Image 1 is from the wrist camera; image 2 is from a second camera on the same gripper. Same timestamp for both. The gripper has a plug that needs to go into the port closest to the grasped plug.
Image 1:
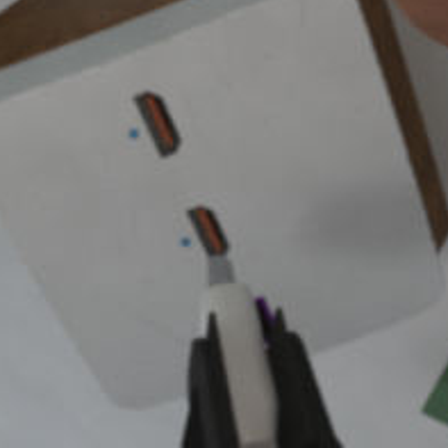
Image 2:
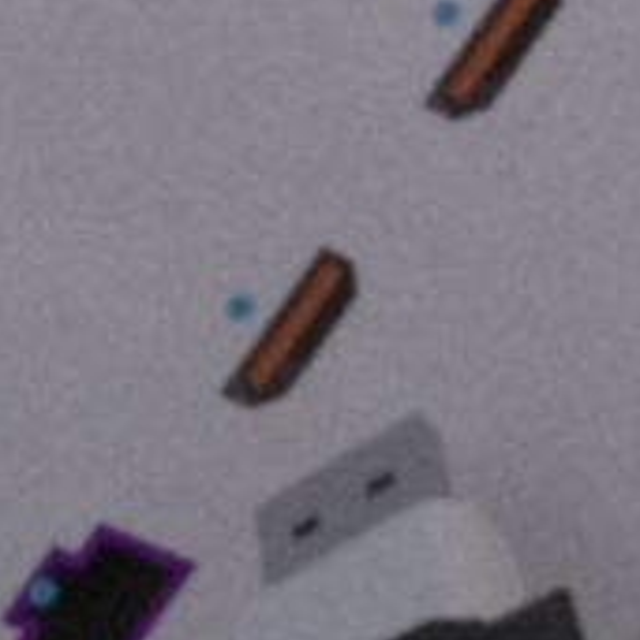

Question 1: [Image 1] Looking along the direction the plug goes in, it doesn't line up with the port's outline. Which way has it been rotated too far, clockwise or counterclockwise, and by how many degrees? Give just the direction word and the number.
clockwise 19

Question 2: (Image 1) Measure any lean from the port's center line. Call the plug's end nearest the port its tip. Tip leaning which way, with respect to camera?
Toward the camera.

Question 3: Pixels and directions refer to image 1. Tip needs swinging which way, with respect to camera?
Away from the camera.

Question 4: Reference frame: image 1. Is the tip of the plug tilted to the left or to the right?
The tip is tilted to the left.
